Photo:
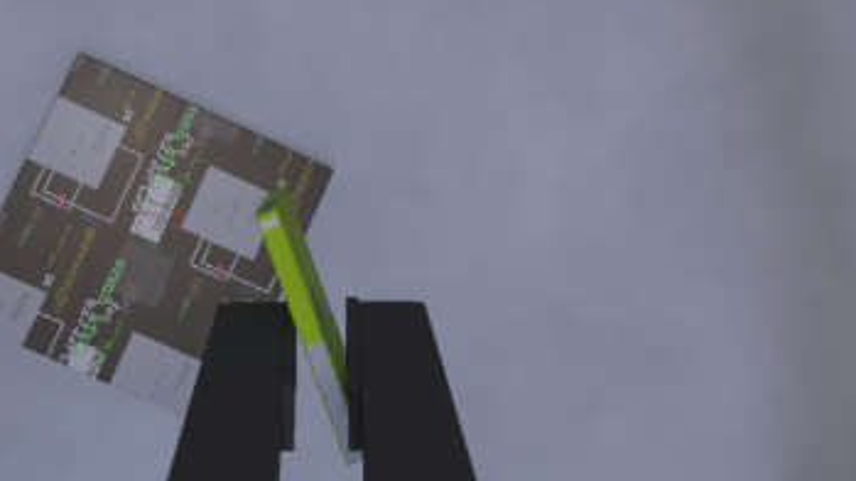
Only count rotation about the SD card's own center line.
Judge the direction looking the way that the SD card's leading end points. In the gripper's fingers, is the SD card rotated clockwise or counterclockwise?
counterclockwise
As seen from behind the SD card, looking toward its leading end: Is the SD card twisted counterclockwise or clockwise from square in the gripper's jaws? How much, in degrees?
21.1 degrees counterclockwise
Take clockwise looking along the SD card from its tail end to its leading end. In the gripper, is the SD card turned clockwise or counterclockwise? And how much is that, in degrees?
21.1 degrees counterclockwise
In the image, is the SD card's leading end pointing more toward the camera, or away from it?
away
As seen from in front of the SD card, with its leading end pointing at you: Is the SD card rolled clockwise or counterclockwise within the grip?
clockwise
